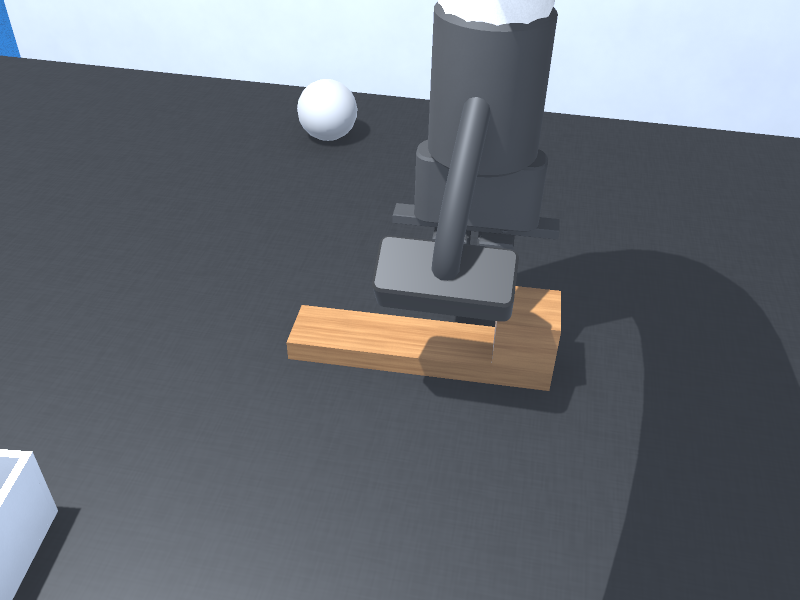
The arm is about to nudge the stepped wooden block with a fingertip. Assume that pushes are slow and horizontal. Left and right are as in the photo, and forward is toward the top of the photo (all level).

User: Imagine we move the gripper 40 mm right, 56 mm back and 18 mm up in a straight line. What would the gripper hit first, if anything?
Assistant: The stepped wooden block
